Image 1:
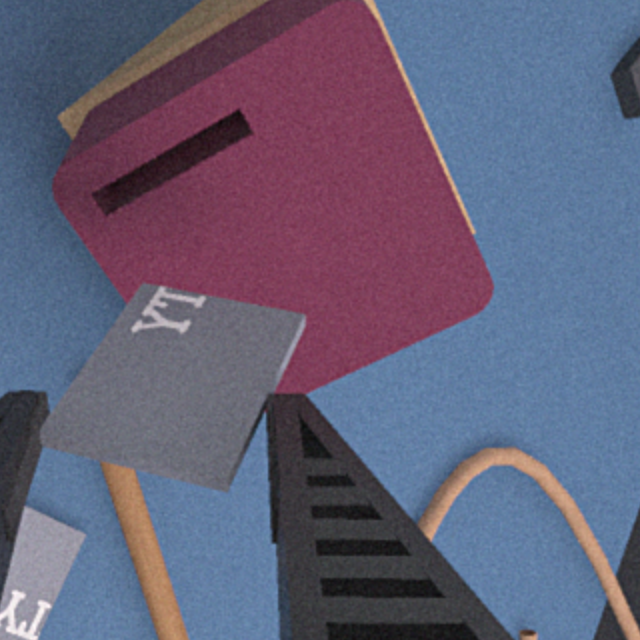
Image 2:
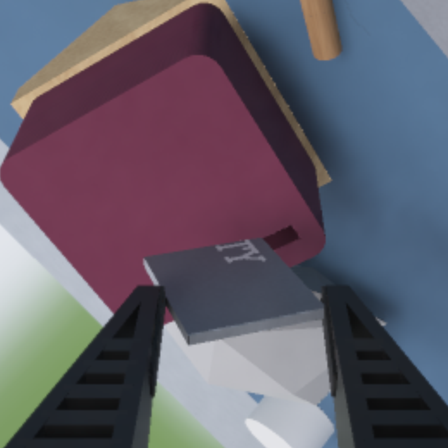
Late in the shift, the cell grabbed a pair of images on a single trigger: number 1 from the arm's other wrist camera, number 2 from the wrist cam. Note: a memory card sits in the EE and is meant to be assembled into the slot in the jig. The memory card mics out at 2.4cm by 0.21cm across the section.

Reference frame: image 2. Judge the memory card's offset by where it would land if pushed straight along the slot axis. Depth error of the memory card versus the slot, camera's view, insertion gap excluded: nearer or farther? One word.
nearer
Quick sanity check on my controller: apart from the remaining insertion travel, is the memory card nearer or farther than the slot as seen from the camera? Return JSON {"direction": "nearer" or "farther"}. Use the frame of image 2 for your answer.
{"direction": "nearer"}
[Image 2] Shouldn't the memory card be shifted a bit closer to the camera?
No
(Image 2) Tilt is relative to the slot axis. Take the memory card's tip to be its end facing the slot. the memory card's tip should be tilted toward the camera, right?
yes
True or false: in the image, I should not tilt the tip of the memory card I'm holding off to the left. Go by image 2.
True
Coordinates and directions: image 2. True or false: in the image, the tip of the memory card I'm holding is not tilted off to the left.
False
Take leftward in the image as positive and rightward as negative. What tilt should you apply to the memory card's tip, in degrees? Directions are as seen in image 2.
-18°
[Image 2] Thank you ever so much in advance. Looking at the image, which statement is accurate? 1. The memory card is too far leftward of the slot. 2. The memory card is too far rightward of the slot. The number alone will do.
1
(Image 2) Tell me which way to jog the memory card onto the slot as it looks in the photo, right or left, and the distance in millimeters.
Right, 9 millimeters
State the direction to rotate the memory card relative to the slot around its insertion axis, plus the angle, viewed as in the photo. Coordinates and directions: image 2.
counterclockwise, 30°
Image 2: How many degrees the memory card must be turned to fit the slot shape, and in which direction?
30° counterclockwise
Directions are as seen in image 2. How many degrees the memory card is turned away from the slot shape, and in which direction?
30° clockwise
